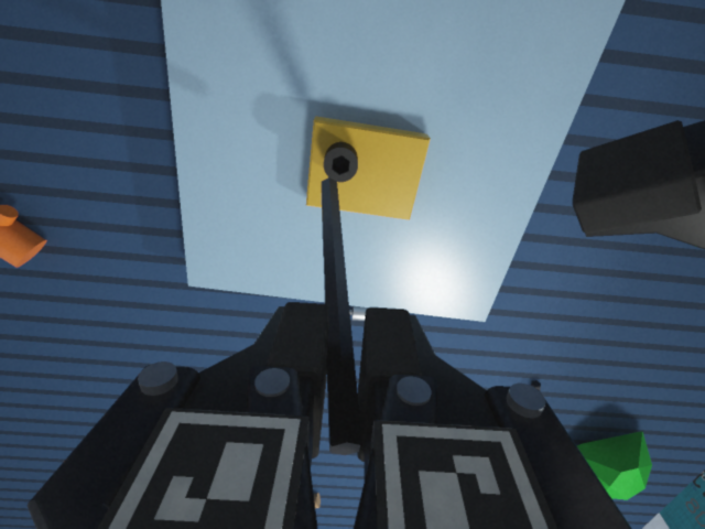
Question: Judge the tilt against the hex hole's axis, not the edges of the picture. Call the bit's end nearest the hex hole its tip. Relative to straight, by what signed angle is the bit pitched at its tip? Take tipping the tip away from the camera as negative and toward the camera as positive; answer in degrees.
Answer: +10°

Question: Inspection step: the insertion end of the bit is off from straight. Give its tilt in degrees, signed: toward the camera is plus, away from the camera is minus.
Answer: 10°

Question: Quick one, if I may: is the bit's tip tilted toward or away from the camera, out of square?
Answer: Toward

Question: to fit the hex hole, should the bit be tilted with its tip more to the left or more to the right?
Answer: right

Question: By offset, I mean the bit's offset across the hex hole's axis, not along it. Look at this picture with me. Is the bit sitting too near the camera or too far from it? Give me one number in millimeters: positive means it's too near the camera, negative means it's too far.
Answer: -3 mm

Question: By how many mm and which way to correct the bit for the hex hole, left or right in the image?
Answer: 3 mm right
